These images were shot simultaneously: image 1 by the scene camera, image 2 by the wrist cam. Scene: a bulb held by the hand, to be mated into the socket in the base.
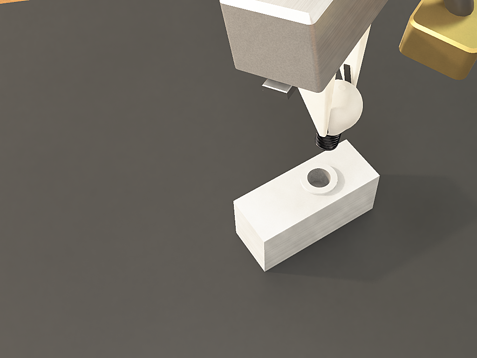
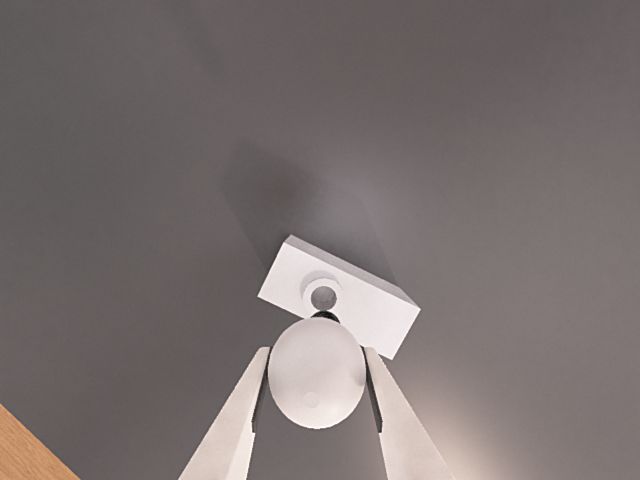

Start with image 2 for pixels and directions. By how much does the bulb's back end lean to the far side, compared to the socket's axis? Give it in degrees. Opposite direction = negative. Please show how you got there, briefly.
If it were straight, the bulb would be seen about 26° from end-on
It's seen about 22° from end-on
Its back end leans 26 - 22 = 4° to the near side, so its leading end points to the far side
Answer: -4
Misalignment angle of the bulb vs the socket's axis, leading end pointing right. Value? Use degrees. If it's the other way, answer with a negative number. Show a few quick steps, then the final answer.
Leading end at (324, 326)
50 mm back along its center line: (312, 391)
If it were straight, that would be at (329, 405)
The difference has a component of 15.3 px left
At about 3.34 px/mm, that's 15.3 / 3.34 = 4.6 mm
Its back end leans asin(4.6 / 50) = 5° that way, so its leading end points right
Answer: 5
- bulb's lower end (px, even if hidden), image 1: (326, 142)
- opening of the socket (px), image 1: (319, 177)
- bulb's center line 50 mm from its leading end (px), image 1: (340, 91)
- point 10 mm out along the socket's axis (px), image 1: (319, 170)
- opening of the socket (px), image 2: (323, 298)
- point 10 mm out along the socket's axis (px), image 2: (324, 304)
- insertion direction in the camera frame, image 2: [0.00, -0.11, 0.99]
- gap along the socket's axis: 44.4 mm
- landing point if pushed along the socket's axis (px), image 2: (322, 295)
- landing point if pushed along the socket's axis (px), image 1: (322, 178)
